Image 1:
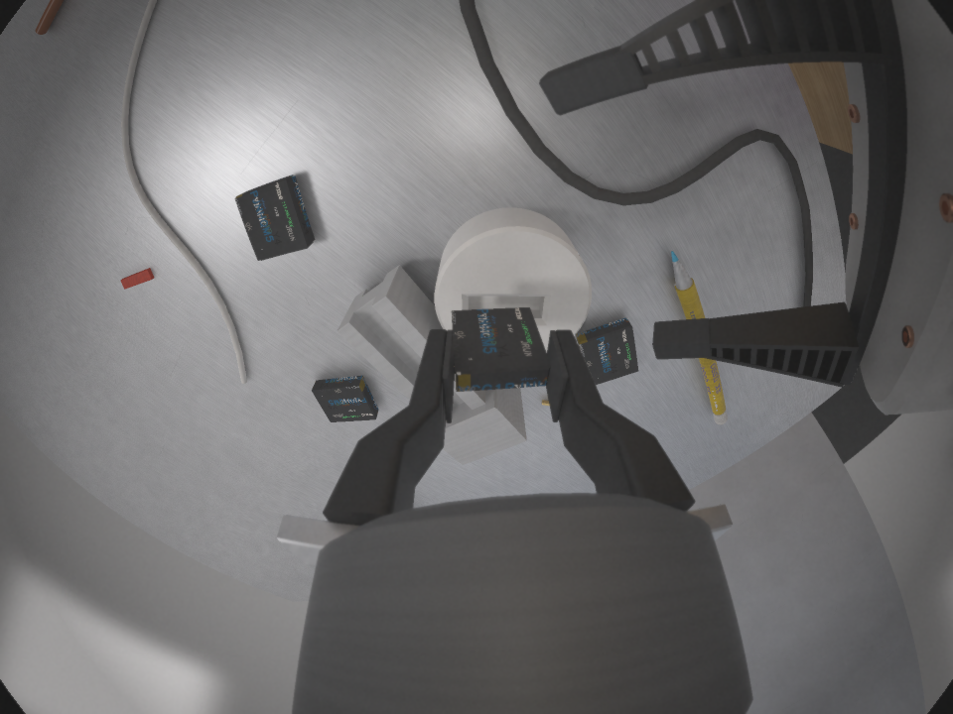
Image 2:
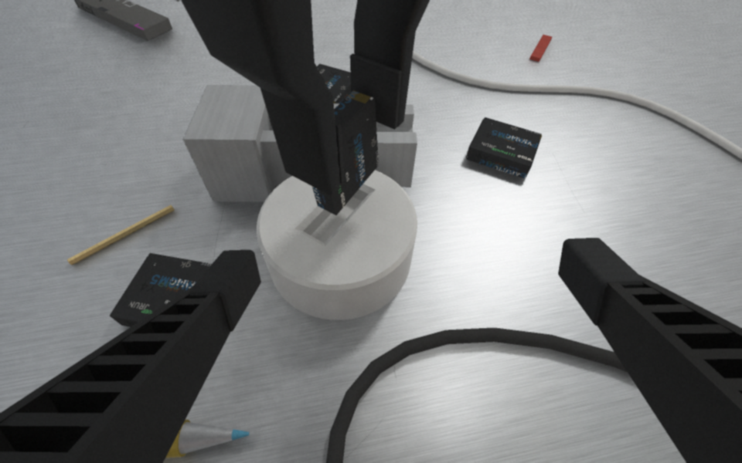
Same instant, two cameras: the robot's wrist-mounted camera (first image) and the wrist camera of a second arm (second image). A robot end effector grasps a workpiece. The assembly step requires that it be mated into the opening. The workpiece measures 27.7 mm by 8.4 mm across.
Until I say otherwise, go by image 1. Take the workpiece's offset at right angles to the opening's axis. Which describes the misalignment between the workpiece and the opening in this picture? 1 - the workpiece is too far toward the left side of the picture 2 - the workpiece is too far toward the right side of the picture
1

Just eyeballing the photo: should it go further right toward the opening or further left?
It should go further right.

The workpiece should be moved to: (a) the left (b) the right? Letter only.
b

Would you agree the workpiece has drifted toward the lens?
Yes

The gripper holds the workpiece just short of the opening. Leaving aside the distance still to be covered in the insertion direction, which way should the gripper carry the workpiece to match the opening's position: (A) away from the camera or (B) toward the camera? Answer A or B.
A

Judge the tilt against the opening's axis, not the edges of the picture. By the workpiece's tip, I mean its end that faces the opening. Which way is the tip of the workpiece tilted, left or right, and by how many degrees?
Left, 5 degrees

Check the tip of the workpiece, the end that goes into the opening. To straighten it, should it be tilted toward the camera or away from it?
Away from it

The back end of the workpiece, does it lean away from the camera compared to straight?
Yes

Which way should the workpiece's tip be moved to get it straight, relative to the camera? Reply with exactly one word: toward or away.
away
